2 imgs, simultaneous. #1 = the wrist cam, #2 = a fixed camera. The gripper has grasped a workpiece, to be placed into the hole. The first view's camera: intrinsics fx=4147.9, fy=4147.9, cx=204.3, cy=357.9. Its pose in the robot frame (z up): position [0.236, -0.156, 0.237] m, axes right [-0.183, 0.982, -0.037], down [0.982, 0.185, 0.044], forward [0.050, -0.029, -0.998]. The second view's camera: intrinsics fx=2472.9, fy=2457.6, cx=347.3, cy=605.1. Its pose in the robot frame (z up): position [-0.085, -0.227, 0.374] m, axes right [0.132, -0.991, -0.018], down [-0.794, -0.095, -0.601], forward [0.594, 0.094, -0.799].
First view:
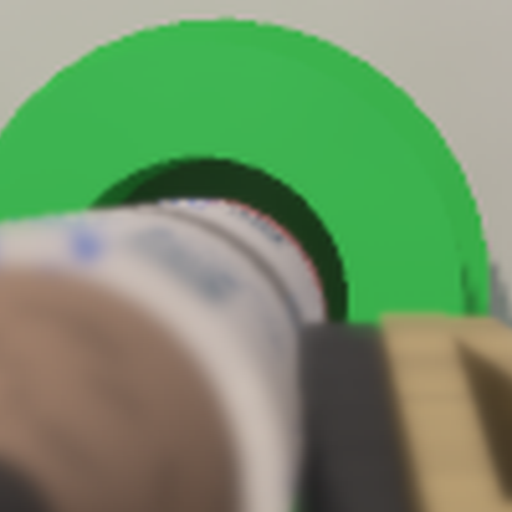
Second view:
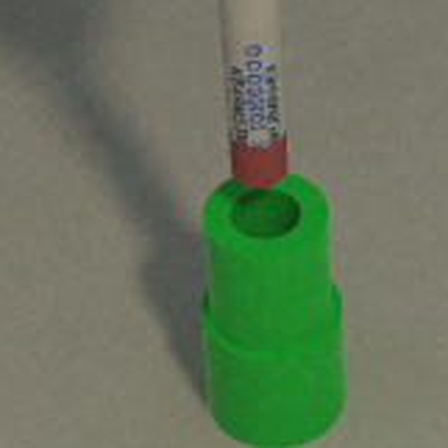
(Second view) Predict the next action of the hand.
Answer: It's lined up and straight, so guide it straight in.
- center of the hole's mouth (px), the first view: (200, 305)
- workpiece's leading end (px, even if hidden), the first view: (204, 320)
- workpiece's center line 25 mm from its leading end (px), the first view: (178, 344)
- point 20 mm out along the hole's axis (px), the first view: (181, 320)
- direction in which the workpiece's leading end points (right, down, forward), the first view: [0.04, -0.04, 1.00]
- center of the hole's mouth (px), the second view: (265, 213)
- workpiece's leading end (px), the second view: (259, 172)
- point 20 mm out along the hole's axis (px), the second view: (260, 132)
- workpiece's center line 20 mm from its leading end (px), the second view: (254, 88)
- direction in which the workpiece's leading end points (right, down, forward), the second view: [0.02, 0.60, 0.80]
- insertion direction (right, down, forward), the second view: [0.02, 0.60, 0.80]
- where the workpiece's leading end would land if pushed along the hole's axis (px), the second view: (262, 212)
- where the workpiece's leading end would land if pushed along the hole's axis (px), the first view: (212, 312)
